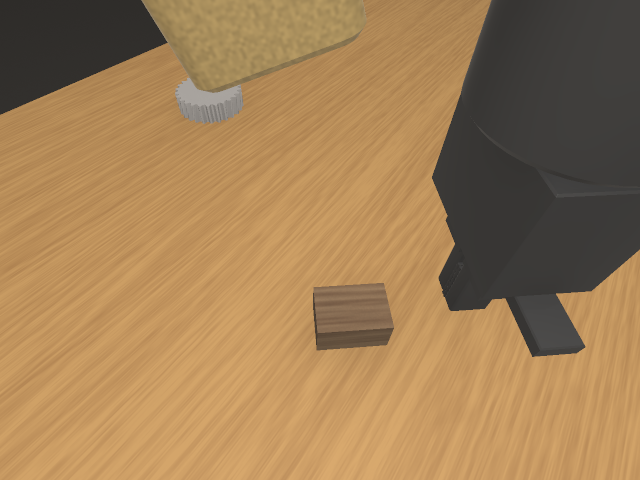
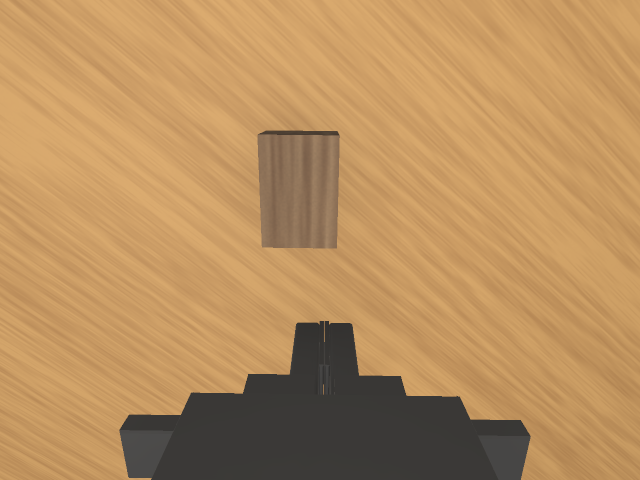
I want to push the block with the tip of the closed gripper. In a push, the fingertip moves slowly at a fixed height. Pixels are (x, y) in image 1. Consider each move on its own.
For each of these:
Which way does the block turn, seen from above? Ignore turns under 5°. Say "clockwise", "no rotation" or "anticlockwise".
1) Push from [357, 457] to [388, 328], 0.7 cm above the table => anticlockwise
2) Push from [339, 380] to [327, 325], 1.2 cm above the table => clockwise
